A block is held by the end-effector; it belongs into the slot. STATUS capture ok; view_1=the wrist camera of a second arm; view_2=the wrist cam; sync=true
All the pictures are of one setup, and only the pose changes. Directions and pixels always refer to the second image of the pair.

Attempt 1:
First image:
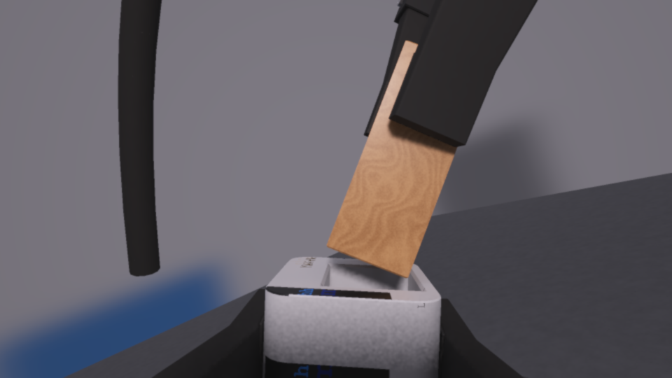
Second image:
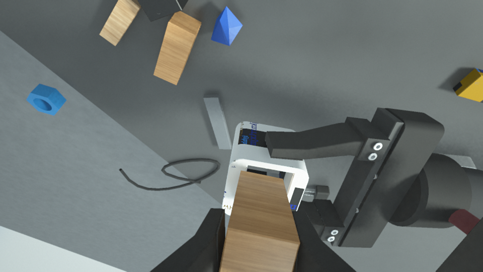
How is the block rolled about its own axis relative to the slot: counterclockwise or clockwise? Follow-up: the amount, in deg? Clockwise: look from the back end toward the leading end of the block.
0 degrees

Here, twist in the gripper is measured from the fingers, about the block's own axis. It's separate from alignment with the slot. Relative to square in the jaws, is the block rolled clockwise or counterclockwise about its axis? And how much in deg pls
10 degrees clockwise

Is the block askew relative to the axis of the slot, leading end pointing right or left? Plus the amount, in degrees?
0 degrees

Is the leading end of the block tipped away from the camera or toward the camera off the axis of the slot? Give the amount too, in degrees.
19 degrees away

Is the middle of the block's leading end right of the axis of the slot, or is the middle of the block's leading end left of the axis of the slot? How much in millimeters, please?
5.4 mm left

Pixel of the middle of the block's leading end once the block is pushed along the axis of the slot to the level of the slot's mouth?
(257, 188)

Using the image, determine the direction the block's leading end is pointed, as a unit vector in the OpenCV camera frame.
[0.07, -0.17, 0.98]

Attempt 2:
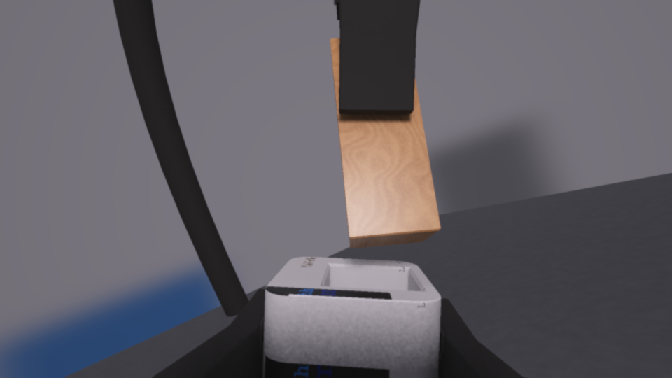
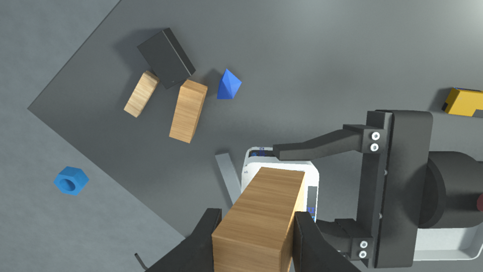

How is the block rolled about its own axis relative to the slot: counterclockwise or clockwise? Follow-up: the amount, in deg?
1 degree counterclockwise

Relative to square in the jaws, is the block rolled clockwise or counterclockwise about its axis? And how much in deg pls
1 degree counterclockwise

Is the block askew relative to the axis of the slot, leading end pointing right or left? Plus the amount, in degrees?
18 degrees right

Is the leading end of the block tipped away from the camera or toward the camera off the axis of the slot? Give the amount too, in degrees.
4 degrees toward

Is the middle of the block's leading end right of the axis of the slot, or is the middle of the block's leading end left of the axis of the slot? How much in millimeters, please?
1.9 mm right

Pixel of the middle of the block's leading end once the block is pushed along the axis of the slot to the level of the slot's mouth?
(280, 182)

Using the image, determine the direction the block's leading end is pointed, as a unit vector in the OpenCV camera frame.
[0.35, -0.27, 0.90]

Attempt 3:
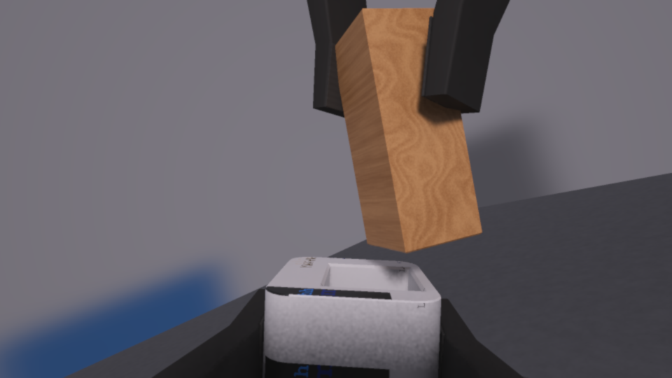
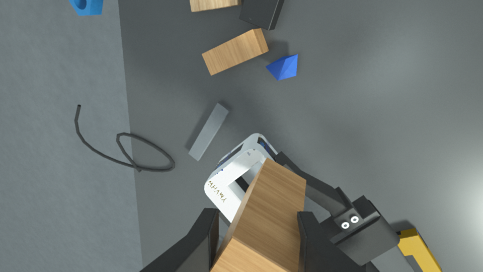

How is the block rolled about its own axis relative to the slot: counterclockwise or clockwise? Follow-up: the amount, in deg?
22 degrees counterclockwise

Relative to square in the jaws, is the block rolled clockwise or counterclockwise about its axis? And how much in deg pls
27 degrees clockwise

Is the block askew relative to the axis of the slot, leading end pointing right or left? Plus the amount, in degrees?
9 degrees right

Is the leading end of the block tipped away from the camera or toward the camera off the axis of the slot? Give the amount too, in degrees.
8 degrees toward

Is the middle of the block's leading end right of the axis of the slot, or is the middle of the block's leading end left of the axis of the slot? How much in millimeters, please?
12.3 mm right

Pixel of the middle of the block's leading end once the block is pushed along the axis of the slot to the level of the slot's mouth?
(275, 176)

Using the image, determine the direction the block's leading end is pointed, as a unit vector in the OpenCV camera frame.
[0.27, -0.34, 0.90]

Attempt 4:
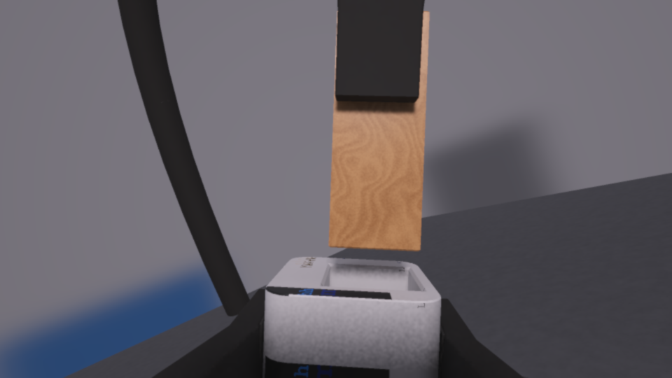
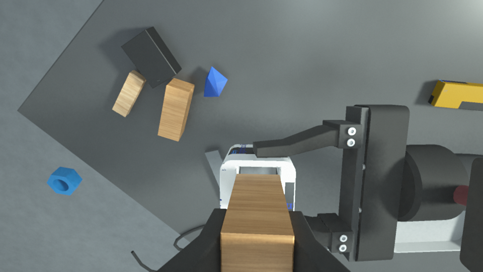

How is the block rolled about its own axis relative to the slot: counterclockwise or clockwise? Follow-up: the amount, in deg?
0 degrees

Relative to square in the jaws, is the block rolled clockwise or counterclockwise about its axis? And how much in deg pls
0 degrees

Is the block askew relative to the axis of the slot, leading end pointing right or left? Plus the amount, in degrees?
0 degrees

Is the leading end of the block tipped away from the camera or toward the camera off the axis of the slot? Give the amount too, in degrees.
0 degrees

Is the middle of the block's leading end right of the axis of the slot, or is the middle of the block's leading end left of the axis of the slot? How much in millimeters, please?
0.0 mm

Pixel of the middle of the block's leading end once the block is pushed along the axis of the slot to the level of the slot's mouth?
(257, 187)

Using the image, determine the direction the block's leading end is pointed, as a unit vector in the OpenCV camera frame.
[0.07, -0.17, 0.98]
